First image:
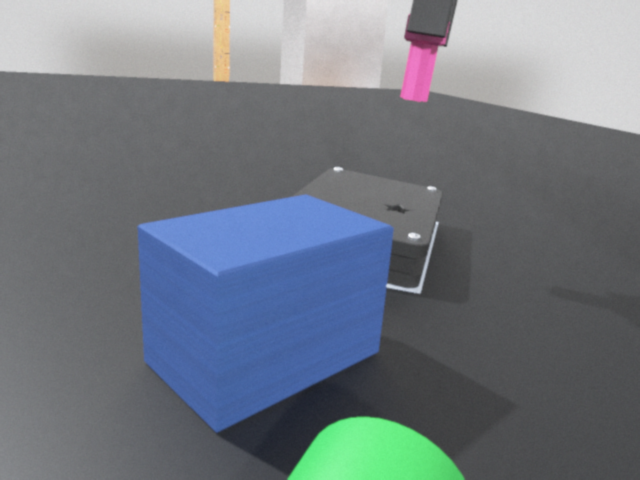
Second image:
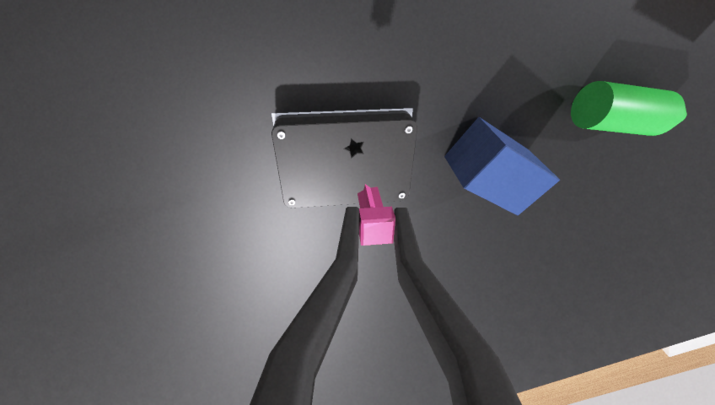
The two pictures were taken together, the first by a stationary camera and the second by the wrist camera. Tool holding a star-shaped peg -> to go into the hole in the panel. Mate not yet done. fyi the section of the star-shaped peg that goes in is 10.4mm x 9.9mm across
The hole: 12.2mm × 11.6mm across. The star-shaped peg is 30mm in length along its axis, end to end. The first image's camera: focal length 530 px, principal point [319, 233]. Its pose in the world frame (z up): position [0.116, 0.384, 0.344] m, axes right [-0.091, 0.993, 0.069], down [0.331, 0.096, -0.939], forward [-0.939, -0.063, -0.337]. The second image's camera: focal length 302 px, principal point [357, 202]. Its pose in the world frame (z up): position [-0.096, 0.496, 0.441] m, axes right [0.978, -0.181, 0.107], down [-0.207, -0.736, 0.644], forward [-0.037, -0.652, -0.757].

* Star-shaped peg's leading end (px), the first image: [413, 99]
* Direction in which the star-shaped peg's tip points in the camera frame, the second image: [-0.10, -0.59, 0.80]
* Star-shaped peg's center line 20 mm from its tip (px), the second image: [374, 218]
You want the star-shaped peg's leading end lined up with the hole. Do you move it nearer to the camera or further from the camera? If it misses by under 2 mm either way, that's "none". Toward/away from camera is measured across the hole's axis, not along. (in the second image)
Nearer
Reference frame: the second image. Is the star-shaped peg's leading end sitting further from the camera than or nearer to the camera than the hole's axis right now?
Further
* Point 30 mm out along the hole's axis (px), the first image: [411, 137]
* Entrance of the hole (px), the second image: [354, 148]
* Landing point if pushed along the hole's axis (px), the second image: [358, 151]
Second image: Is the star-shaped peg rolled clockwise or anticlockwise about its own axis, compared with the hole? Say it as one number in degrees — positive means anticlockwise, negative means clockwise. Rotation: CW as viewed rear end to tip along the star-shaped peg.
0
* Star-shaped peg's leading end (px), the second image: [368, 192]
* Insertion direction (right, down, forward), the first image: [-0.14, 0.92, 0.35]
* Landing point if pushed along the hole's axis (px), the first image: [391, 208]
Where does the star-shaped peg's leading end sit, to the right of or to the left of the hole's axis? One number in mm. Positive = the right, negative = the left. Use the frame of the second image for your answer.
1.7
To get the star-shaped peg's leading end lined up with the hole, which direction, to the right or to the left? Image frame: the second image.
Left
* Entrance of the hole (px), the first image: [397, 208]
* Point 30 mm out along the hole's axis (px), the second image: [360, 173]
